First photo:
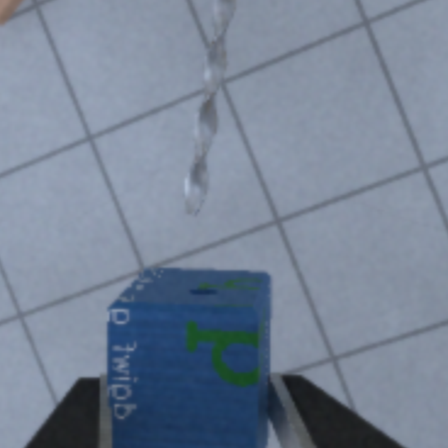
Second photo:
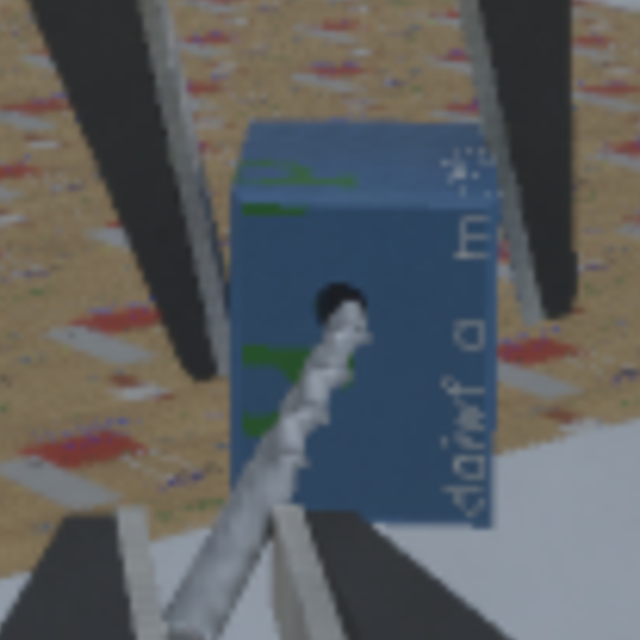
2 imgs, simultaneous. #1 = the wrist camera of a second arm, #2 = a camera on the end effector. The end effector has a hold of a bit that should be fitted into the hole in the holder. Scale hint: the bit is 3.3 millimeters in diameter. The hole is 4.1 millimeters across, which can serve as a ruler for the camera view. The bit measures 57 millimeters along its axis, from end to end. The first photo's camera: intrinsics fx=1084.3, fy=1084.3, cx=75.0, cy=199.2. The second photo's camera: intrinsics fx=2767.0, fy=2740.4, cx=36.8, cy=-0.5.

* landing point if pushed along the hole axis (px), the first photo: [191, 295]
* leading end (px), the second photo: [355, 321]
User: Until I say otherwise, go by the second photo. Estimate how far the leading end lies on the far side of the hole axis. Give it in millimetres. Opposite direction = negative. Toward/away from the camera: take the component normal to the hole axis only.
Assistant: -2.5
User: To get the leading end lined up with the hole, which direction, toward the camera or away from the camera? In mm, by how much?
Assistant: away, 2.5 mm
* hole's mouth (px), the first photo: [203, 291]
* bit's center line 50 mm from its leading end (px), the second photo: [205, 600]
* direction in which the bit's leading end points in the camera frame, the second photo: [0.27, -0.20, 0.94]
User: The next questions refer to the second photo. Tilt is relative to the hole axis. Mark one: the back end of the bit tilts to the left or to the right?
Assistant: left
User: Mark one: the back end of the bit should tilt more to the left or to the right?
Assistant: right
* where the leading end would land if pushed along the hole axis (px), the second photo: [358, 278]
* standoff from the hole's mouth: 11.4 mm
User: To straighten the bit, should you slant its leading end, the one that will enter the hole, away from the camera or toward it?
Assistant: away
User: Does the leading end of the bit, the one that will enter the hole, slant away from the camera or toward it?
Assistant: toward
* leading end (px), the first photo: [191, 213]
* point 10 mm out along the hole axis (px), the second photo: [336, 347]
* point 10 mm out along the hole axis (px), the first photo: [203, 221]
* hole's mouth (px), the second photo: [340, 308]
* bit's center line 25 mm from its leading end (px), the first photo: [220, 30]
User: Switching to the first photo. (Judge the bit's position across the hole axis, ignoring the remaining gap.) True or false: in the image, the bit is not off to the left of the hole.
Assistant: False
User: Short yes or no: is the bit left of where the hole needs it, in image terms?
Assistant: Yes
